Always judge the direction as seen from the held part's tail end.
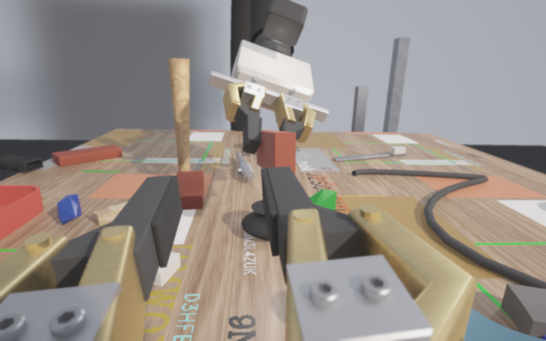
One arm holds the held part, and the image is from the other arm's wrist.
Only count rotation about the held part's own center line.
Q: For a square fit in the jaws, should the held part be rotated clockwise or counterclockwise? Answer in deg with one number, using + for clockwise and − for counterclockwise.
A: -17
